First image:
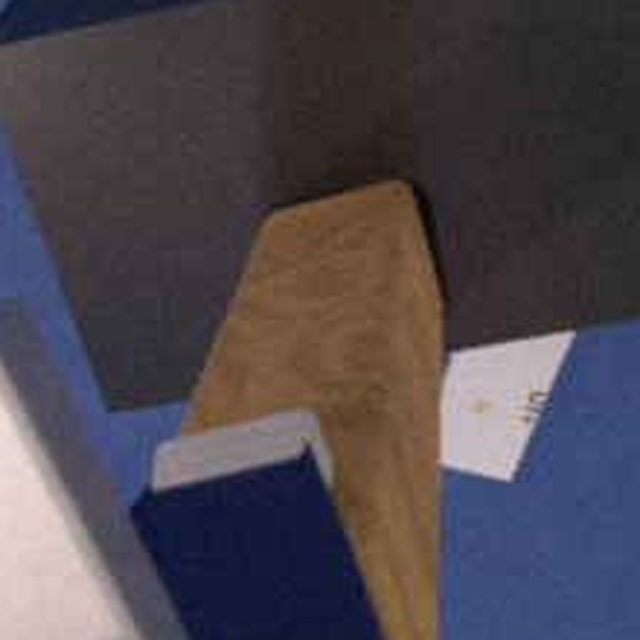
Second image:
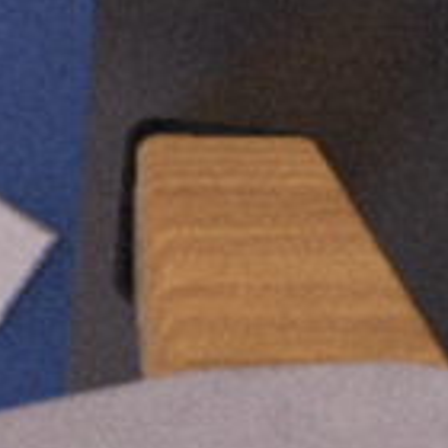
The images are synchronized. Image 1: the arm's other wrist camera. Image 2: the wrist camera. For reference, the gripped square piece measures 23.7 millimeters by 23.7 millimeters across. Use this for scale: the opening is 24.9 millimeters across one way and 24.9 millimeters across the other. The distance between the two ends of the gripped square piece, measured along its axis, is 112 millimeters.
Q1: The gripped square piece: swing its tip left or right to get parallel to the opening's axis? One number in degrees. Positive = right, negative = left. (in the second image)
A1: +9
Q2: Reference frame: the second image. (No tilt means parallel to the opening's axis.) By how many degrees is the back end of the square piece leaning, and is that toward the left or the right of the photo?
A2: 9°, toward the right.
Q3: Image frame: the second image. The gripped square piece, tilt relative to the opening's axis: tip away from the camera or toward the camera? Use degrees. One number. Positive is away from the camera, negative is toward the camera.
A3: +3
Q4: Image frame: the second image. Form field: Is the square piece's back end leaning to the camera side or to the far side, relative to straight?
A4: The back end leans 3° to the camera side.
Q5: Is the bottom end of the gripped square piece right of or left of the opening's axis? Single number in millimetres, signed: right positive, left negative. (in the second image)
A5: +1
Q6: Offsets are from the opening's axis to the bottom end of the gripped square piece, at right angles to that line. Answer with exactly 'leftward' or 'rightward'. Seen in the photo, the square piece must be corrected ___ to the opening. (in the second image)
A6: leftward
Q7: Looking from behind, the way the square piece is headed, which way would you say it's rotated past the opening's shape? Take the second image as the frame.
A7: Counterclockwise.
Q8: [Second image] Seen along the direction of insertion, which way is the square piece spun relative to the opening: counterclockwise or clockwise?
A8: It's spun counterclockwise.
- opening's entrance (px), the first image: [358, 267]
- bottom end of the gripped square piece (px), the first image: [354, 267]
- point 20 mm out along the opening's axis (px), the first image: [358, 331]
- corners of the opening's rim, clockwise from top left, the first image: [263, 212], [421, 180], [449, 319], [300, 347]
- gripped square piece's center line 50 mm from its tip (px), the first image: [328, 399]
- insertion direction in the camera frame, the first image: [0.02, -0.57, 0.82]
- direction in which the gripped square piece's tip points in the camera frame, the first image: [0.09, -0.44, 0.89]
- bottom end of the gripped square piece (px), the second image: [227, 224]
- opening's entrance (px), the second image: [219, 221]
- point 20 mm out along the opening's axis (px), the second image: [204, 267]
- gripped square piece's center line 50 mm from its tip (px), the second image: [267, 357]
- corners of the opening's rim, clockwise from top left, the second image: [133, 120], [322, 143], [301, 317], [118, 298]
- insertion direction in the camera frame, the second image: [-0.08, -0.26, 0.96]
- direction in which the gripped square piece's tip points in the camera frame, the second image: [-0.24, -0.25, 0.94]
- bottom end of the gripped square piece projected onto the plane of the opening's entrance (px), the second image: [229, 219]
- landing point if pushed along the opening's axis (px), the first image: [354, 260]
